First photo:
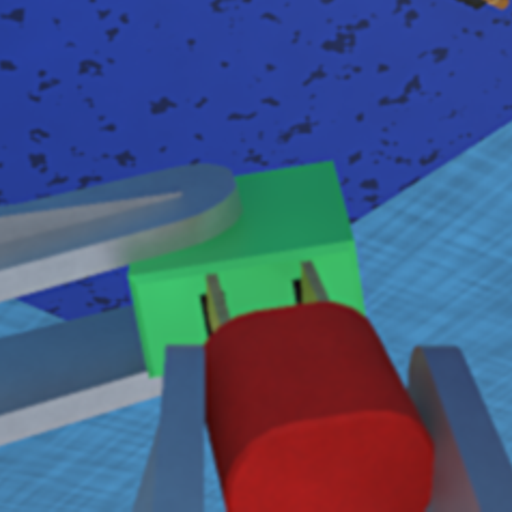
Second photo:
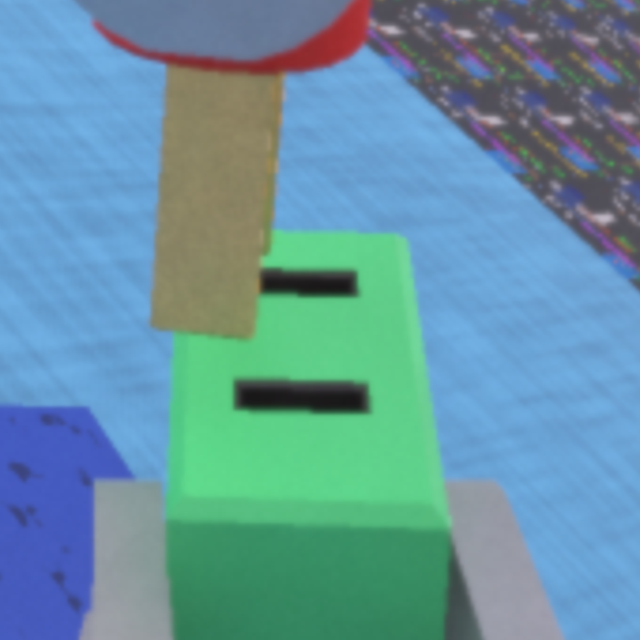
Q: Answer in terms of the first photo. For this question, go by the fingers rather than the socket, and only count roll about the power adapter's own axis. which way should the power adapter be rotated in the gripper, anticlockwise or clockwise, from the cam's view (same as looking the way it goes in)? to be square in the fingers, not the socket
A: clockwise
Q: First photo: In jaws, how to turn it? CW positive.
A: +4°
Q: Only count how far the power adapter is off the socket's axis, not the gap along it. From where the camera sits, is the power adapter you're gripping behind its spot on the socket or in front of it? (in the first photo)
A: In front
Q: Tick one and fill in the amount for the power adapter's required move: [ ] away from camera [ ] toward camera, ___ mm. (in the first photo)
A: Away from camera, 5.5 mm
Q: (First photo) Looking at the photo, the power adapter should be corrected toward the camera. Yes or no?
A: No
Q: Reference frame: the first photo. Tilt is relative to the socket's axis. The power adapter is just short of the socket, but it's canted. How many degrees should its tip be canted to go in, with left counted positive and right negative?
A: -8°
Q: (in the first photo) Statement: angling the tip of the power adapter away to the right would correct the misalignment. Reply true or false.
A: true
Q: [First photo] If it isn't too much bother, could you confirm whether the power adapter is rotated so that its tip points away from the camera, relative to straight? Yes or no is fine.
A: No
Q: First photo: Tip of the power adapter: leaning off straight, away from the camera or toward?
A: Toward
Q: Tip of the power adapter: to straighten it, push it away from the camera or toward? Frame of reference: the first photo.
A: Away
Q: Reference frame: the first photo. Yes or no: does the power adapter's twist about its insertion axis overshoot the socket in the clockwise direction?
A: Yes
